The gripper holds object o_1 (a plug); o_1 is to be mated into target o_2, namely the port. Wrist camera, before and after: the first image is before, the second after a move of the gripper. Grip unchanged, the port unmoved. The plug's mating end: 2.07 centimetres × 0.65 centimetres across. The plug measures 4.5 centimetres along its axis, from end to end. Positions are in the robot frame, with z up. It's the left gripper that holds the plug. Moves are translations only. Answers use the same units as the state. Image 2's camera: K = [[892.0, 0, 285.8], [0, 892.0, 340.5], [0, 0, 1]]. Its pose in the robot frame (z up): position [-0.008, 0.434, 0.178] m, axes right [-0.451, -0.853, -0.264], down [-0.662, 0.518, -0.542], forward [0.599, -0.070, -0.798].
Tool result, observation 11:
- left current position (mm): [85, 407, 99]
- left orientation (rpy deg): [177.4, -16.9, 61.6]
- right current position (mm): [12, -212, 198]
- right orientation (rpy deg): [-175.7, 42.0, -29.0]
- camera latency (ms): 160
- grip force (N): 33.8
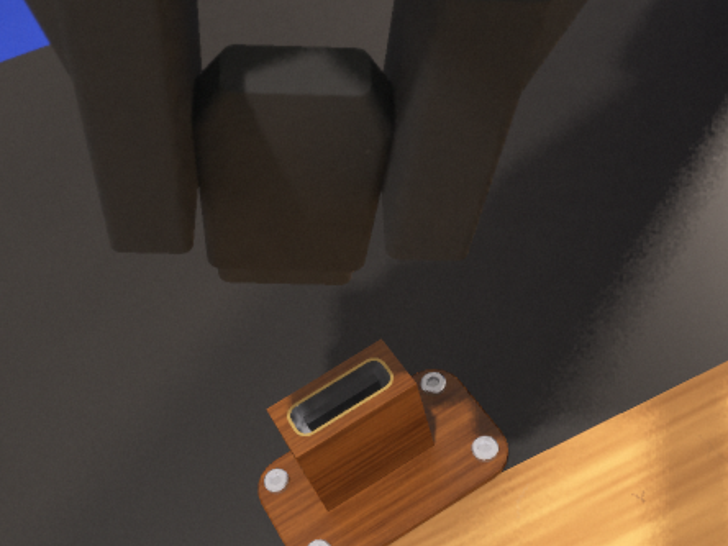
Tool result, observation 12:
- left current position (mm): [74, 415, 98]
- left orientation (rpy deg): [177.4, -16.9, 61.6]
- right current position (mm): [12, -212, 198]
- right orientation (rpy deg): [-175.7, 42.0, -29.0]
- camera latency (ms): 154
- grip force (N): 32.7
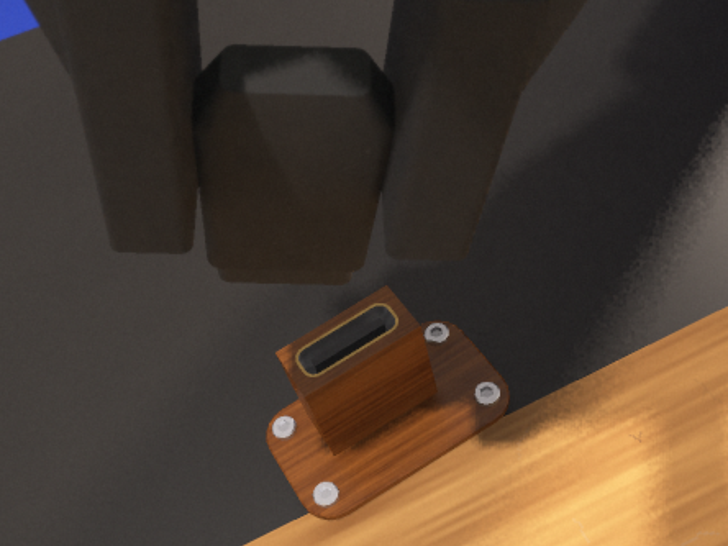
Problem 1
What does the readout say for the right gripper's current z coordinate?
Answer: 198 mm

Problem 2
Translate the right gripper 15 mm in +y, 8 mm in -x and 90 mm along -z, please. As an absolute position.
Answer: [4, -197, 108]
